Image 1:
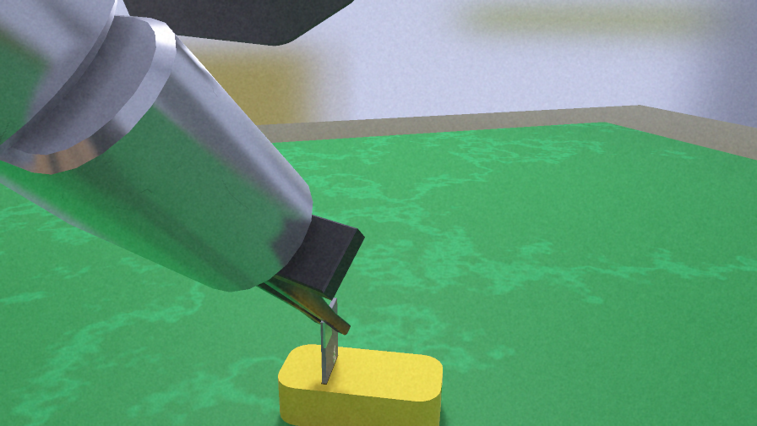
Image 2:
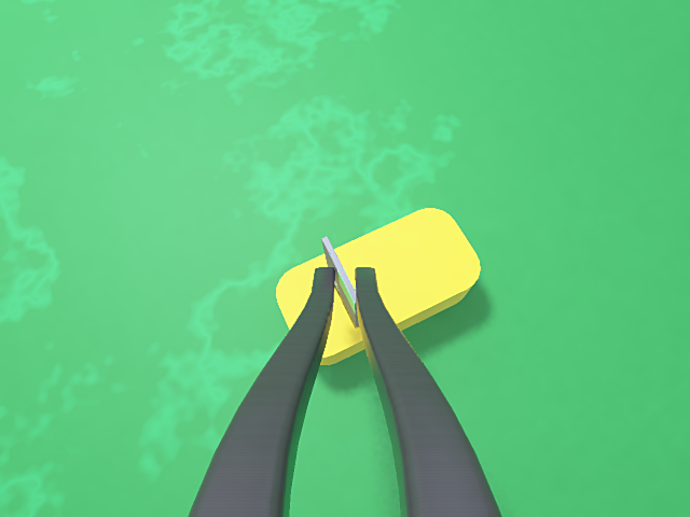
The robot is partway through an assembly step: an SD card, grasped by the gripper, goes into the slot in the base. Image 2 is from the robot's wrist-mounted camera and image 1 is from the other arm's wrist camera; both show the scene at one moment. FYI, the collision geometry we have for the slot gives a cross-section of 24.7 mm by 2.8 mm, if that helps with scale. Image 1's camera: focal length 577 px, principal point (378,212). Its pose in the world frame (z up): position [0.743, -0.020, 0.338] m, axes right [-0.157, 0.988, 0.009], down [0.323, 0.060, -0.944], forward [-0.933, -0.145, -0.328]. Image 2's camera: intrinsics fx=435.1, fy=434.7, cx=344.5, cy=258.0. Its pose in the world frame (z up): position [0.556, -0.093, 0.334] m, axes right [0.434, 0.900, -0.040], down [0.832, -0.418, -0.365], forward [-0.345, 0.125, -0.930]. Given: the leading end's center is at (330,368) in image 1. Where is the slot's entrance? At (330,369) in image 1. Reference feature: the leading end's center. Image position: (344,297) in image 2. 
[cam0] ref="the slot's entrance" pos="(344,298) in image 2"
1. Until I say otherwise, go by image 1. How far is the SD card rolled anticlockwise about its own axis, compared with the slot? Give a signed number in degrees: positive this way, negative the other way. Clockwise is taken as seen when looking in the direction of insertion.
0
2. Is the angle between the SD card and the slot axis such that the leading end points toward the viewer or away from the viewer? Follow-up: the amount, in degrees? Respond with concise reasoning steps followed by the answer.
If it were straight, the SD card would be seen about 56° from end-on
It's seen about 56° from end-on
Its top leans 56 - 56 = 0°
So: 0 deg
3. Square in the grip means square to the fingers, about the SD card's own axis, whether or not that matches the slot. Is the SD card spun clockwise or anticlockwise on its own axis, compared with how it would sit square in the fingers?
Anticlockwise
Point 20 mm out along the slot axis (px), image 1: (329,332)
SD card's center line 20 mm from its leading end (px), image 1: (329,332)
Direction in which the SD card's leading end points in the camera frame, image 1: [-0.01, 0.94, 0.33]
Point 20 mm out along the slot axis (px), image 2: (341,281)
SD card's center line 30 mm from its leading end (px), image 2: (340,271)
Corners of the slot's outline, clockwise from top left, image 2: (326,272), (333,269), (361,325), (355,328)
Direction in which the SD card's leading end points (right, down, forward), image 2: [0.04, 0.36, 0.93]
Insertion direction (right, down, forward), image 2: [0.04, 0.36, 0.93]
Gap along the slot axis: 0.2 mm
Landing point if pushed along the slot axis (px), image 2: (344,298)
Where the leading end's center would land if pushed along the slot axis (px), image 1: (330,369)
